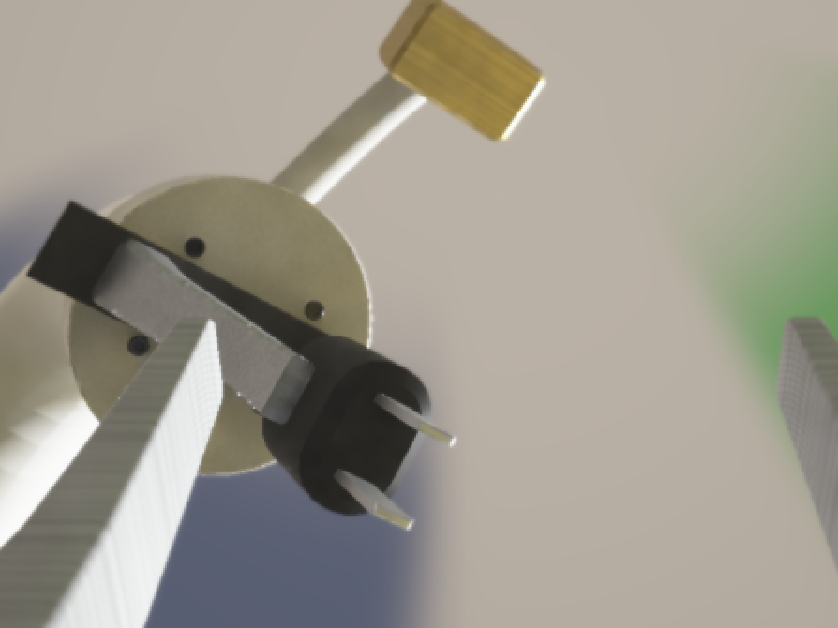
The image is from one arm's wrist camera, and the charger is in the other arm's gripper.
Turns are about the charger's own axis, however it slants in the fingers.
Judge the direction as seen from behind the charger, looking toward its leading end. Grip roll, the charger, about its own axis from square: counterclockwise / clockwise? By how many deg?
0°
